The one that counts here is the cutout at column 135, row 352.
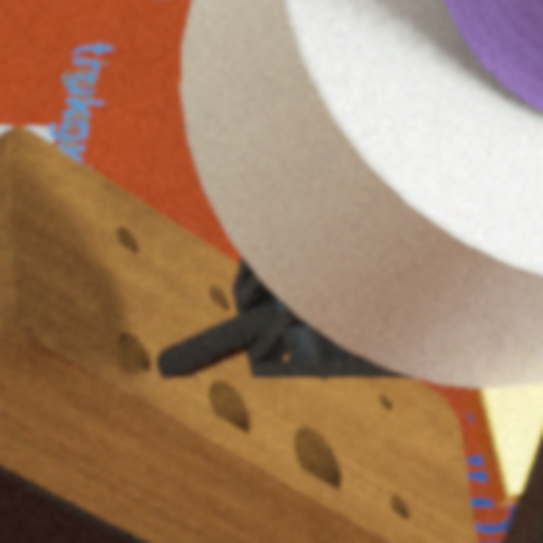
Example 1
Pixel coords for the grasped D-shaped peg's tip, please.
[173, 366]

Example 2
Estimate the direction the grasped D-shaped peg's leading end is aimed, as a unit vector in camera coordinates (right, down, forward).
[-0.71, 0.27, 0.65]

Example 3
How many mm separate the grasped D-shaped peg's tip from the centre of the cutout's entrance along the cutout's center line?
9.8 mm

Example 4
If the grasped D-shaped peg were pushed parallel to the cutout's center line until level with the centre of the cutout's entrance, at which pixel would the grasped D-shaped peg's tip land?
[130, 391]

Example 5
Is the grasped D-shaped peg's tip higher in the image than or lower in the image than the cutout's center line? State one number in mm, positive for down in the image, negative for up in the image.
5.3

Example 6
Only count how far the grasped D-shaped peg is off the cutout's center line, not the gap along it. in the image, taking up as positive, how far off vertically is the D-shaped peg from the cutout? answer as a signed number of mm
-5.3 mm

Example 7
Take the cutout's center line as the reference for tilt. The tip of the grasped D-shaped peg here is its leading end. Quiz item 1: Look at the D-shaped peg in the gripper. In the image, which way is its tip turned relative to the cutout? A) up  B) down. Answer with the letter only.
A

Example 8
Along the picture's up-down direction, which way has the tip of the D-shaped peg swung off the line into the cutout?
Upward

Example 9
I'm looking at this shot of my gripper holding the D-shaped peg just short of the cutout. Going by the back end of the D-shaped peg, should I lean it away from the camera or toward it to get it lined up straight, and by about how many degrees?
Away from the camera, 18°

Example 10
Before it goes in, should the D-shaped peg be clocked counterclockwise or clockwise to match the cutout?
clockwise

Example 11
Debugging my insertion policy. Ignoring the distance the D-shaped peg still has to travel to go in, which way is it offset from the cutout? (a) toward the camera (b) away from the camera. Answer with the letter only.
a
